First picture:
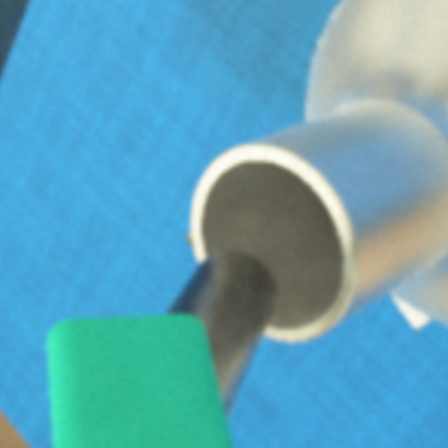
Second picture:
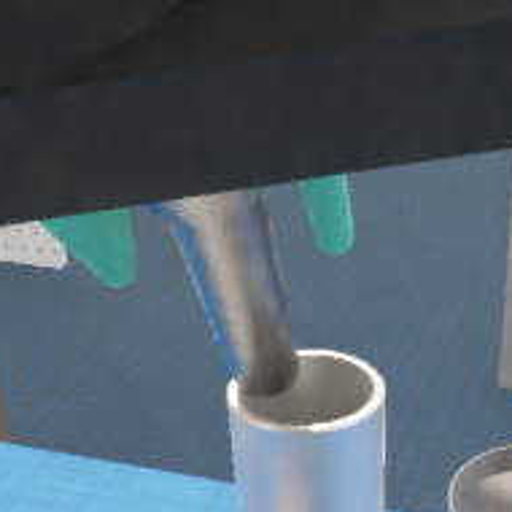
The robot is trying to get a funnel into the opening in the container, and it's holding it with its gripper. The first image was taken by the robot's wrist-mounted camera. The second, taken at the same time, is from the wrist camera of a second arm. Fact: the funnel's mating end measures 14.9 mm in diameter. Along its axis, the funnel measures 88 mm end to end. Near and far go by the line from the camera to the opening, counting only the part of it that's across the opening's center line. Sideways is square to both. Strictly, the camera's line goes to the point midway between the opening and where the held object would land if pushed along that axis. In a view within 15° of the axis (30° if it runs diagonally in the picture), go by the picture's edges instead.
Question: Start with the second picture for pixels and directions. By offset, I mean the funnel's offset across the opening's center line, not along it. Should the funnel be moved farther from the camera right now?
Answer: No

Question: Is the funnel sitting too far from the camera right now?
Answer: Yes

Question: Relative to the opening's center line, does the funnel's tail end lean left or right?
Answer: left

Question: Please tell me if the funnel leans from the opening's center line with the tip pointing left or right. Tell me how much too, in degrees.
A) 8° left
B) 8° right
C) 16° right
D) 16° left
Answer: B

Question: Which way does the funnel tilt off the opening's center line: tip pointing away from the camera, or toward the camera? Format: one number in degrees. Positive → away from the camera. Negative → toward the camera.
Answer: 22

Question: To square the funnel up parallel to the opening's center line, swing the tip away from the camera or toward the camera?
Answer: toward

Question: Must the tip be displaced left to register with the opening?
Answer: no
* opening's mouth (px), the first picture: [269, 245]
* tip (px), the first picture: [235, 287]
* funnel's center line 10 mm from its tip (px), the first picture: [212, 330]
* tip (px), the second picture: [266, 369]
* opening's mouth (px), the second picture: [306, 387]
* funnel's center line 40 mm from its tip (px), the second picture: [213, 198]
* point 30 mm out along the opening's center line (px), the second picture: [298, 222]
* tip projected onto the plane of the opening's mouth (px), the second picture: [267, 382]
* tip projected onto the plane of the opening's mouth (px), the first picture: [246, 281]

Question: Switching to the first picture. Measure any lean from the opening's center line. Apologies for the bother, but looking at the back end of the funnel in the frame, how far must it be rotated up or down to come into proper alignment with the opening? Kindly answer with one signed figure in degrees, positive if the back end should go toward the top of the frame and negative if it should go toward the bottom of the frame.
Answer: +21°

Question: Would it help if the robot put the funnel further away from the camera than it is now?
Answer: No

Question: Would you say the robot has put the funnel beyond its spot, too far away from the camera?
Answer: Yes
